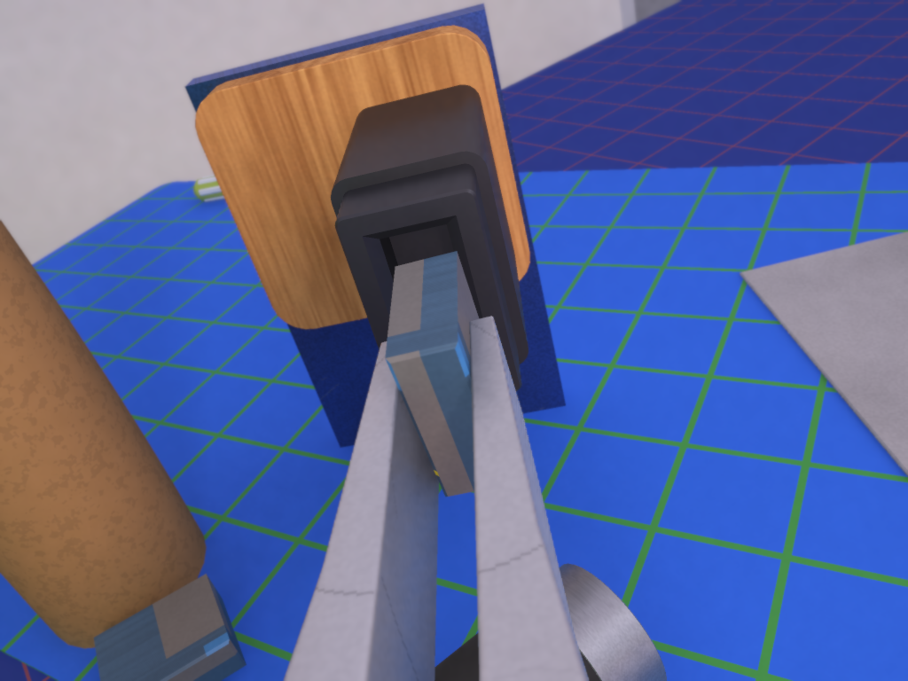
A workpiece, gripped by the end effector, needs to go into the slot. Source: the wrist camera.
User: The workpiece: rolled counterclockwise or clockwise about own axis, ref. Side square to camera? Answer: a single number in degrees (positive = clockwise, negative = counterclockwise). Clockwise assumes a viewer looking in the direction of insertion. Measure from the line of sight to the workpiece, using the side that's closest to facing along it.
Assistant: -16.1
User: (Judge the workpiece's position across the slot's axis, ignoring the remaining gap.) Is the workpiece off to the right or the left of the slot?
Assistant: It's off to the right.
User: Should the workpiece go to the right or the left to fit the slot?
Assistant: It should go to the left.
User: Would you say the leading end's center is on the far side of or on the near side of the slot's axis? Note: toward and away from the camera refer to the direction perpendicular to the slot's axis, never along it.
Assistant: near side
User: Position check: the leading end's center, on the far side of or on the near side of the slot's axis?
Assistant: near side
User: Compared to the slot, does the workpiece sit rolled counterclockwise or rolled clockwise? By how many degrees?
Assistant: counterclockwise, 2.4 degrees
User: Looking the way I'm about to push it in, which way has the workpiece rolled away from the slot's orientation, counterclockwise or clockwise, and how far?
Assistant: Counterclockwise, 2.4°.
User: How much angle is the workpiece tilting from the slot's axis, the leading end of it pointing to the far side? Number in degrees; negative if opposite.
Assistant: -3.2
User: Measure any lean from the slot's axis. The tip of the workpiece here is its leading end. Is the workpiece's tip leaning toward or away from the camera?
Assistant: It's leaning toward the camera.
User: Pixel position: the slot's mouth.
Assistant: (434, 312)
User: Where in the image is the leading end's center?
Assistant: (451, 327)
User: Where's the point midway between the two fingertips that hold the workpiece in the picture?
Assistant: (454, 375)
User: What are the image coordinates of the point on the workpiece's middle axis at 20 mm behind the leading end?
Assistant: (451, 416)
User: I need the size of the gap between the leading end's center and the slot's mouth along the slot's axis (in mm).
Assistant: 7.1 mm
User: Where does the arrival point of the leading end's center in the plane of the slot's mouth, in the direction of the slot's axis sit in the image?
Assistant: (451, 303)
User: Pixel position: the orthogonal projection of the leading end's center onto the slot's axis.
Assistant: (433, 336)
